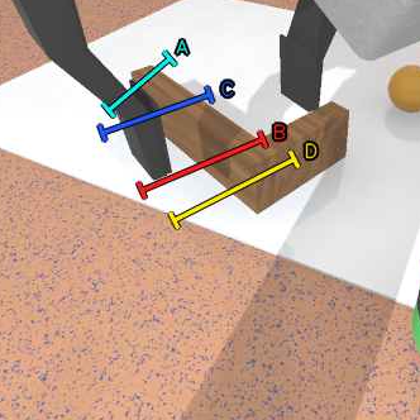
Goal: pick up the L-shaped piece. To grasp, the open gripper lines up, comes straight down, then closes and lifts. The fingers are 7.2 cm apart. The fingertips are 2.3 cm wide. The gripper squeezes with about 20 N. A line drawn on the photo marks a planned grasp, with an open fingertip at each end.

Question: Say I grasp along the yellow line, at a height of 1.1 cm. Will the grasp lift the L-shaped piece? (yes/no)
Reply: no
